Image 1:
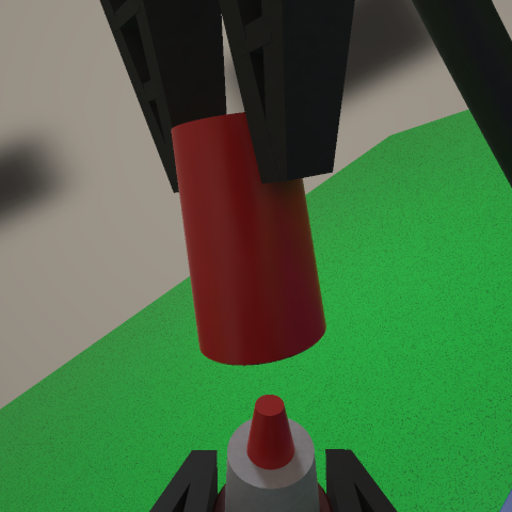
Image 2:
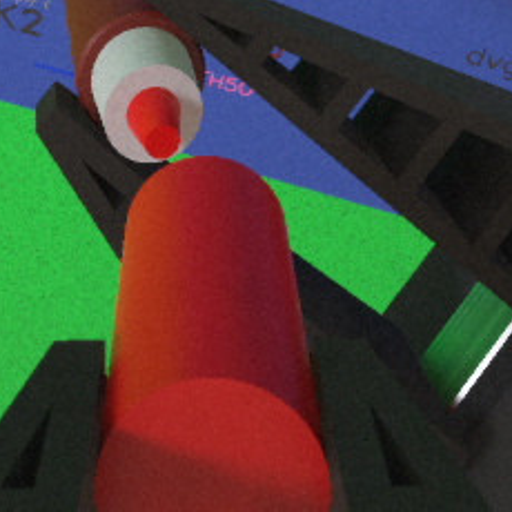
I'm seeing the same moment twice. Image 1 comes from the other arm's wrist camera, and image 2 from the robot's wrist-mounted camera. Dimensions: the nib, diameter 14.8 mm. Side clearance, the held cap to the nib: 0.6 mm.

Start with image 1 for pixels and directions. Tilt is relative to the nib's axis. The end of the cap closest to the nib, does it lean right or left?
It leans right.
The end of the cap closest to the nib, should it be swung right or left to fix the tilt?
It should be swung left.
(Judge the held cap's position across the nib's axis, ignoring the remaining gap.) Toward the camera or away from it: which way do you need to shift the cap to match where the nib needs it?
Away
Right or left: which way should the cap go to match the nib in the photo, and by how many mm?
Right, 0.7 mm
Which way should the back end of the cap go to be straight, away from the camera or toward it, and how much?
Toward the camera, 9 degrees.
